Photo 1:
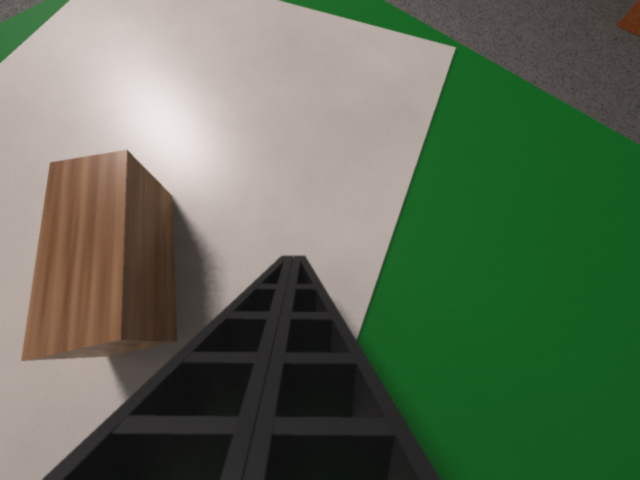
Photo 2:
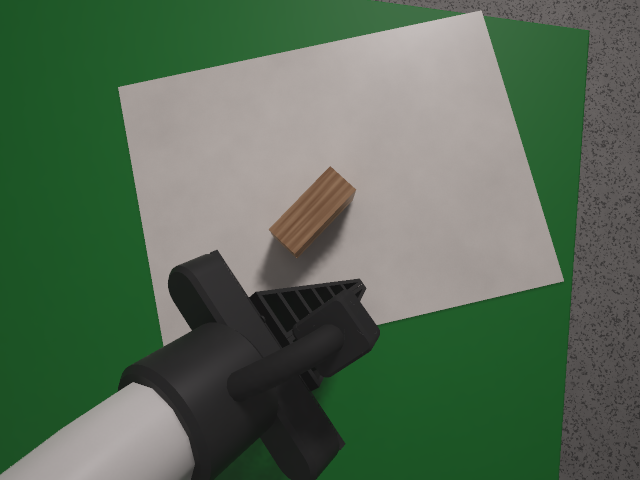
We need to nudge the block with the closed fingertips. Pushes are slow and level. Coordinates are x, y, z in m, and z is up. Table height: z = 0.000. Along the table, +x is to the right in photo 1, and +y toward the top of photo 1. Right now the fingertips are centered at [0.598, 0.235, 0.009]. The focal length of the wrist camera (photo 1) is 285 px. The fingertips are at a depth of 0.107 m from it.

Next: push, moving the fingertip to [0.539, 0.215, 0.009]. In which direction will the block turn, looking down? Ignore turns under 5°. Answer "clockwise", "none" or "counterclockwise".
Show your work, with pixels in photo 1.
The push goes from [294, 275] to [124, 330].
In photo 1, it goes mostly left.
The center of mass is at [116, 256]. Projected to the push's height, it's at [128, 261].
The push's line passes below the center of mass.
Pushing left, below the center of mass, turns it clockwise.
Answer: clockwise

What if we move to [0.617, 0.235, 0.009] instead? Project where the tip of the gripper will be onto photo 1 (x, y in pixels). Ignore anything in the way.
[343, 275]
